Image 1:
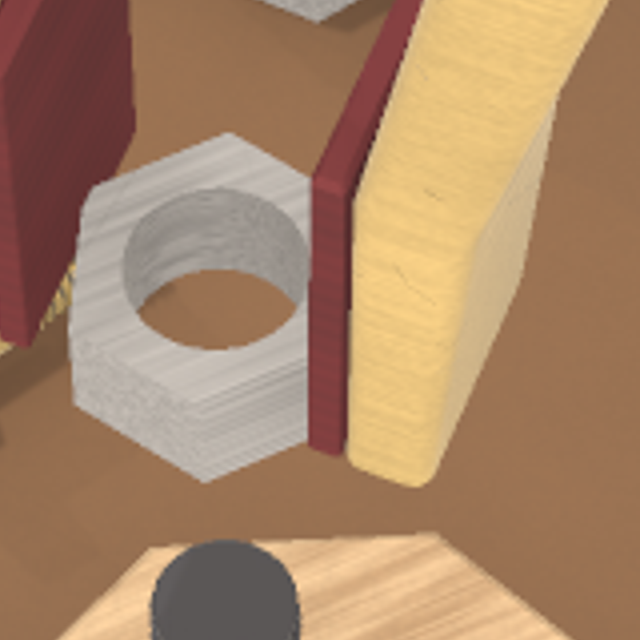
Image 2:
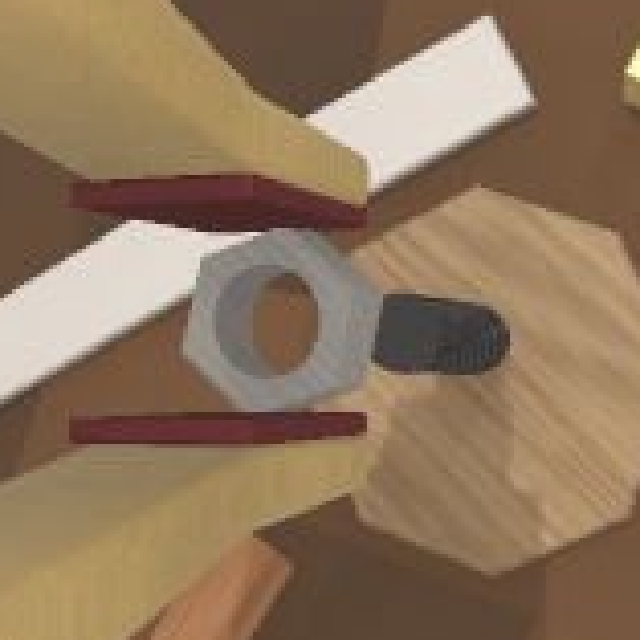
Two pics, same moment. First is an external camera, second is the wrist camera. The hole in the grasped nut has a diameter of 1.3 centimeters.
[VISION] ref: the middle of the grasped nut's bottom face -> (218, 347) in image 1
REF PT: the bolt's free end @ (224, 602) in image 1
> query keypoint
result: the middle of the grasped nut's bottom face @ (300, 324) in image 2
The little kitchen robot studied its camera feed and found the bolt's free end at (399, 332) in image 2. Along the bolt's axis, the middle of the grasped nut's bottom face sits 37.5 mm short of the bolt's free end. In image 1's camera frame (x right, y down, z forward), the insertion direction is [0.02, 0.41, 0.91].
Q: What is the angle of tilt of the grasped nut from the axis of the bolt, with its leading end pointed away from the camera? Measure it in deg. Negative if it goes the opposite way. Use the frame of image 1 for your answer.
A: 0
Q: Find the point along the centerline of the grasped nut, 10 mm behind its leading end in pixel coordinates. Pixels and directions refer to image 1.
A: (215, 269)
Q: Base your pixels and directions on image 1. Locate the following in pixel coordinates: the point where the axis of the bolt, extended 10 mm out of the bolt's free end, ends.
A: (223, 539)
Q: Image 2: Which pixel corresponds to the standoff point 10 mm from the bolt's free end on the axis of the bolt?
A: (376, 330)
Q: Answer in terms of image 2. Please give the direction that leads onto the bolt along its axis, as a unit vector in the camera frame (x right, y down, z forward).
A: [0.31, 0.00, 0.95]
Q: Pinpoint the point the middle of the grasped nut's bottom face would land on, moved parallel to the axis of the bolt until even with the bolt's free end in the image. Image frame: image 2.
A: (399, 332)
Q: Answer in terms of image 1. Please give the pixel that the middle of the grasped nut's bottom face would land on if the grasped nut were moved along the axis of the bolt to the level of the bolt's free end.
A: (225, 602)
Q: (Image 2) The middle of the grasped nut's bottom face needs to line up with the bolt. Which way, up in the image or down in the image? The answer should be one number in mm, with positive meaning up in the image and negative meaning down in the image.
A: 0.0
